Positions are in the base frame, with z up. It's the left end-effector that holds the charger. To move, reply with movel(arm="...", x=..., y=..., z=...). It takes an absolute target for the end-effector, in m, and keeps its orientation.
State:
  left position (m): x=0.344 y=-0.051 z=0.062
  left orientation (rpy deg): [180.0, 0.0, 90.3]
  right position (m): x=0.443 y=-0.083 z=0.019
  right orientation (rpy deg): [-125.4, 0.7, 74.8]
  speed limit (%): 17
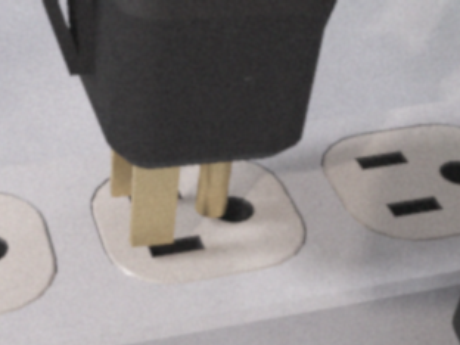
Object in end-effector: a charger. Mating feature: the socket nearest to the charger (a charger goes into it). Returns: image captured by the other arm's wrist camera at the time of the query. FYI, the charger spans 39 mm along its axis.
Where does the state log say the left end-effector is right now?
x=0.344 y=-0.051 z=0.062
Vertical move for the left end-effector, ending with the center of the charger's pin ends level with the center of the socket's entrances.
movel(arm="left", x=0.344, y=-0.051, z=0.060)
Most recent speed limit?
17%
